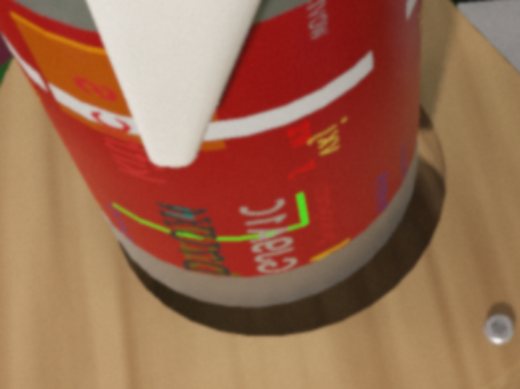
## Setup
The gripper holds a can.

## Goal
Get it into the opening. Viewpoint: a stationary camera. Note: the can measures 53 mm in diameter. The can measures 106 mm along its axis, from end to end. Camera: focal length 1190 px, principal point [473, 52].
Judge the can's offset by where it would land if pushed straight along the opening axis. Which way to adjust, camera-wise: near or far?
Near.
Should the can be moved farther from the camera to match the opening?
No
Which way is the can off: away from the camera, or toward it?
away
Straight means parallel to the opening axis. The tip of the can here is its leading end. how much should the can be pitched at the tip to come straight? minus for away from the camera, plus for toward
+6°
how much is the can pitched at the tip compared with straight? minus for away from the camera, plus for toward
-6°
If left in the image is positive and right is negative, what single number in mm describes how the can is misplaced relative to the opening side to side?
+2.3 mm
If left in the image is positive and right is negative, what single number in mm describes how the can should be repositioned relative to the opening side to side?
-2.3 mm
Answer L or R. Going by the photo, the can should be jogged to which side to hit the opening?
R
